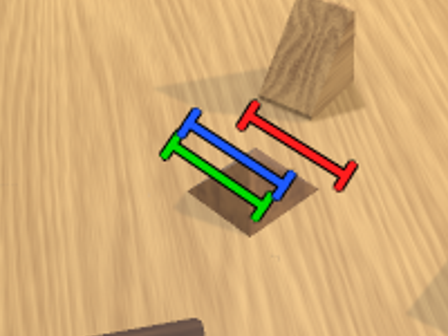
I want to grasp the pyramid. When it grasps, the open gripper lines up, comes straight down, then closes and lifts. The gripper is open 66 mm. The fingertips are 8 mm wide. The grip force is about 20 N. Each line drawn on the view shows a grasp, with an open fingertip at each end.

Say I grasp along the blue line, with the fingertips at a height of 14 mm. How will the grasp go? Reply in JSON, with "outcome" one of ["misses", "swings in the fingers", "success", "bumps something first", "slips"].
{"outcome": "slips"}
